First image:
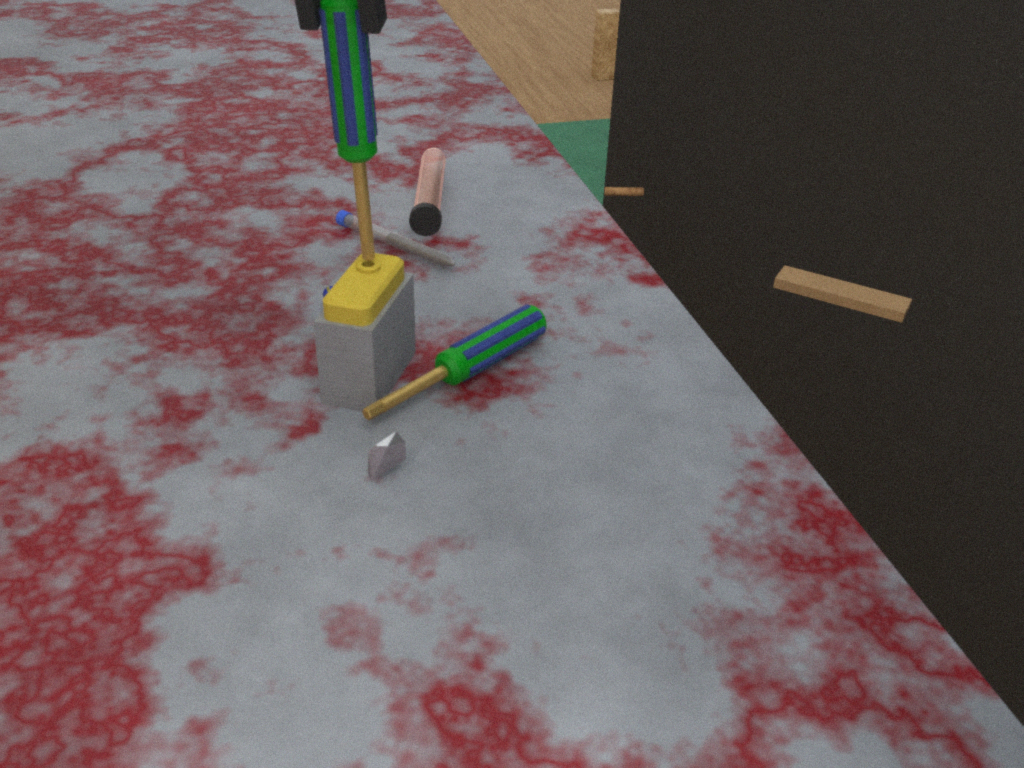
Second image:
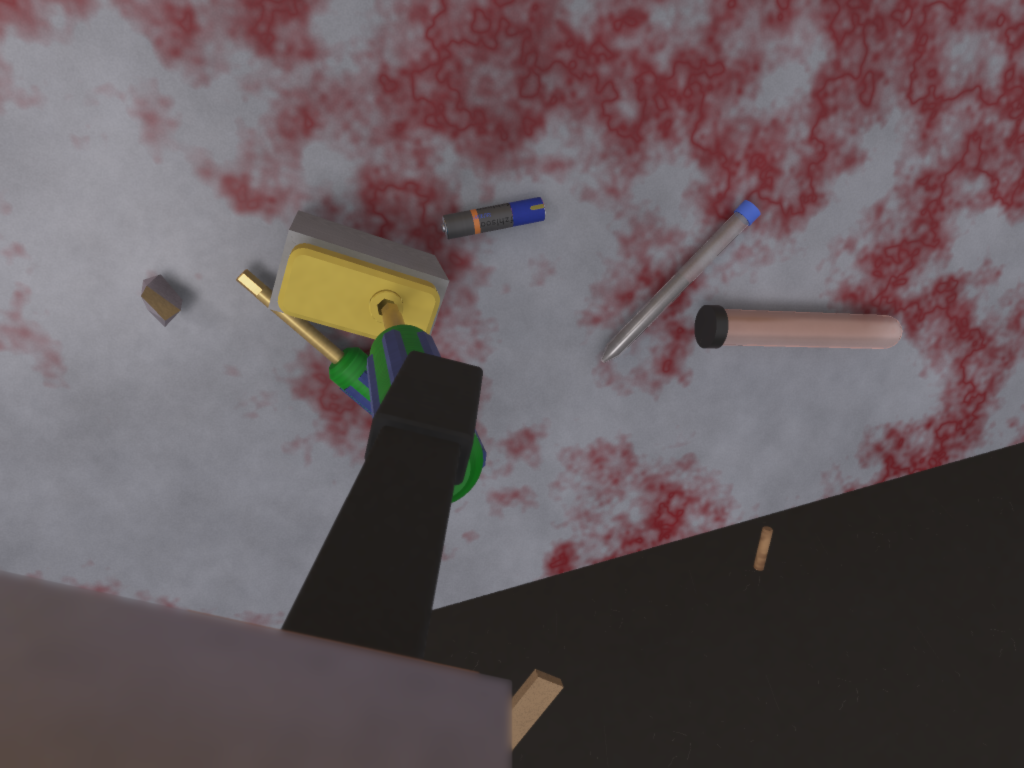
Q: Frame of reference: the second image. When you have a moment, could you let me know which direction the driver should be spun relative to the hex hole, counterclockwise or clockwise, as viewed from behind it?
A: Clockwise
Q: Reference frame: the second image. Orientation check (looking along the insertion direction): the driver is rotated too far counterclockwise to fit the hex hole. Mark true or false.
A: True
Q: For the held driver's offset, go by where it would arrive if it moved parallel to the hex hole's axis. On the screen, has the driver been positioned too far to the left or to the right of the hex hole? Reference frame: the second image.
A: It has been positioned too far to the right.
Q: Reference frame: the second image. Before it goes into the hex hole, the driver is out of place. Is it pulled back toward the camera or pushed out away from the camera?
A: Pushed out
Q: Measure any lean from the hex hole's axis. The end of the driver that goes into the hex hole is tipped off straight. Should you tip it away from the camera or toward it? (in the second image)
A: toward
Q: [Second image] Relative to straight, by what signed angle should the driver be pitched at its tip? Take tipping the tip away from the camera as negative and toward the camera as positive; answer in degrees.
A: +2°
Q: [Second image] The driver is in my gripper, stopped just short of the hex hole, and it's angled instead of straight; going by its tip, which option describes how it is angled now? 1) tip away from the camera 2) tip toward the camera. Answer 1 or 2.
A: 1
